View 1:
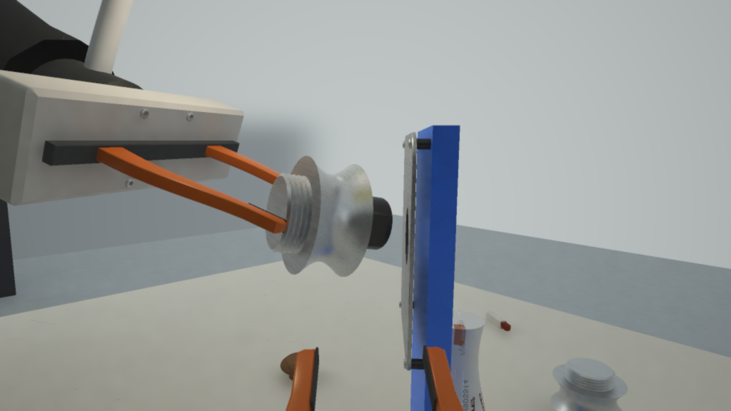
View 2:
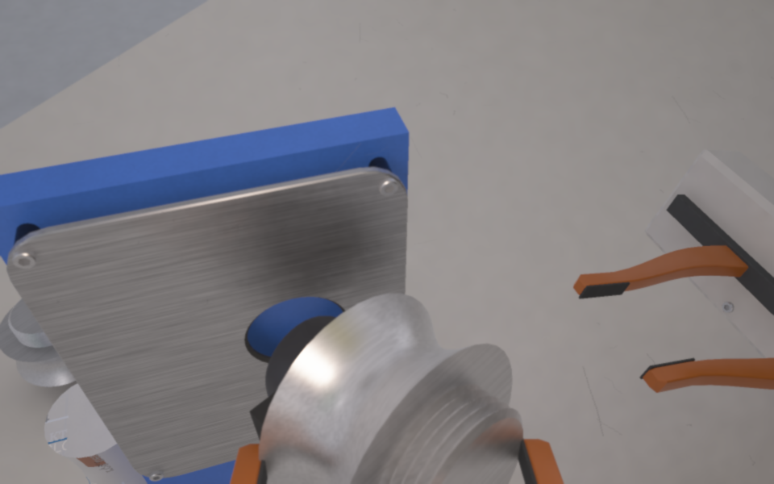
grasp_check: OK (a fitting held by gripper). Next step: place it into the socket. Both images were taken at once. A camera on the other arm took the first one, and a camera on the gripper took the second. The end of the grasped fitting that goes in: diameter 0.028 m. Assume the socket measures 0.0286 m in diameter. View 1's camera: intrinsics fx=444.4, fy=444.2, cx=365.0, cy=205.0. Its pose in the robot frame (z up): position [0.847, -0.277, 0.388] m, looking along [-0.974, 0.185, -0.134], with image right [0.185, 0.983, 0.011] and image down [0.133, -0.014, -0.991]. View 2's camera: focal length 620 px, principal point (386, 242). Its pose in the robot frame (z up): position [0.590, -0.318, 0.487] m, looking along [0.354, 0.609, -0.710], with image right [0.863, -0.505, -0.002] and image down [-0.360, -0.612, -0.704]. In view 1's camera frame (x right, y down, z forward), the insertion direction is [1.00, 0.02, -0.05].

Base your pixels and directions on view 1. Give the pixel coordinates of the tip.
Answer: (379, 223)
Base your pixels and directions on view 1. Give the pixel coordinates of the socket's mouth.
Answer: (406, 236)
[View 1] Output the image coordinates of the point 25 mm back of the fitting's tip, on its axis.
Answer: (336, 218)
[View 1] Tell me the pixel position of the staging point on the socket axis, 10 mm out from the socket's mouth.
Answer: (388, 235)
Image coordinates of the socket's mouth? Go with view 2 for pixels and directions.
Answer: (297, 332)
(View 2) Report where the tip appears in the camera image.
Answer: (306, 360)
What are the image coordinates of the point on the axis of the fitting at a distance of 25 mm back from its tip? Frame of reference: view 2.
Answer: (370, 410)
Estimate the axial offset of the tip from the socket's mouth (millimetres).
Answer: 14.6
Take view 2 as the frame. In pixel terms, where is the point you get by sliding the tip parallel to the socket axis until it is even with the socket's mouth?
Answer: (295, 318)
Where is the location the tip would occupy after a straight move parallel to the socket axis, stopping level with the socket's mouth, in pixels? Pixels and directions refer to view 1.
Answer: (407, 224)
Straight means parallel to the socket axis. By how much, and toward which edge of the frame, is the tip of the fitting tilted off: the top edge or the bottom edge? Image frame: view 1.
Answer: 4° toward the bottom edge
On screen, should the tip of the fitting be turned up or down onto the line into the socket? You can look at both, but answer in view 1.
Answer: up
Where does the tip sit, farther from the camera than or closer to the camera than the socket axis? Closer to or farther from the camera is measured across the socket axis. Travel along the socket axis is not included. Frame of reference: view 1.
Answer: closer
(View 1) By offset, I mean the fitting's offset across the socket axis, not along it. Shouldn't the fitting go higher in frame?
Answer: No
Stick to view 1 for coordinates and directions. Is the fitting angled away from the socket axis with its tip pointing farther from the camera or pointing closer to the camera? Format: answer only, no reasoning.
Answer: farther
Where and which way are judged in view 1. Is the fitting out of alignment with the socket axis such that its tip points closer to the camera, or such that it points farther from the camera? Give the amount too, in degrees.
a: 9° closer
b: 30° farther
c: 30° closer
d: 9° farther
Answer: b
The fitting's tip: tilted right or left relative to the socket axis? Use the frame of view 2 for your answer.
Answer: left
